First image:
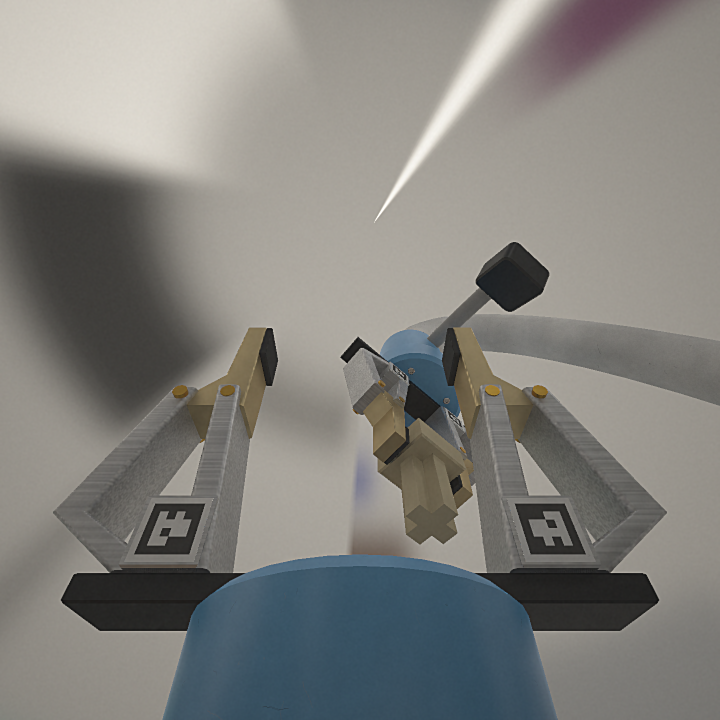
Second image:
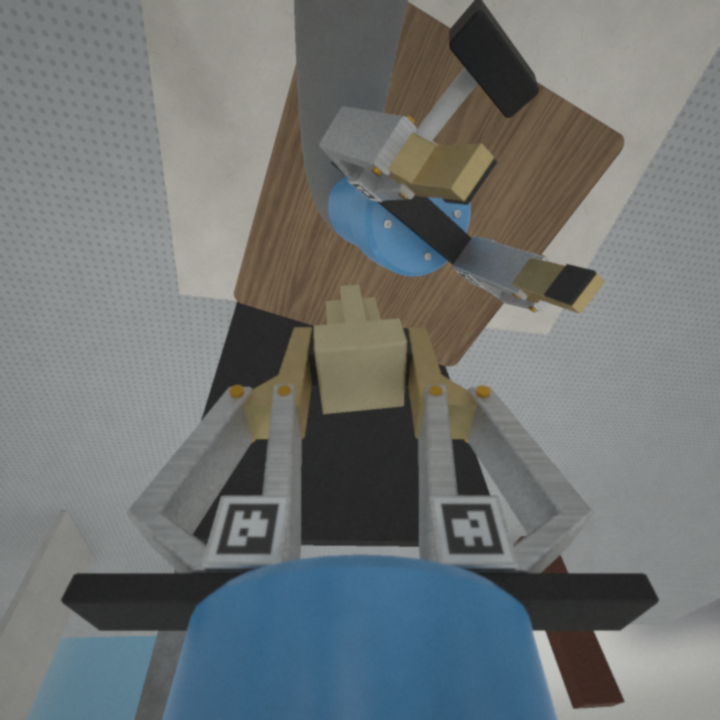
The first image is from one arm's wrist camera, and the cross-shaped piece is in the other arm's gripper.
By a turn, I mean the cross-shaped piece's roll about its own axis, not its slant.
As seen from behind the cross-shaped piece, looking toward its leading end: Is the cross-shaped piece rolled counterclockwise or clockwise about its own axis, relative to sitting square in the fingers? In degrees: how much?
2° counterclockwise
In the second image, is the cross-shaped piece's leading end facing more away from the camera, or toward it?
away
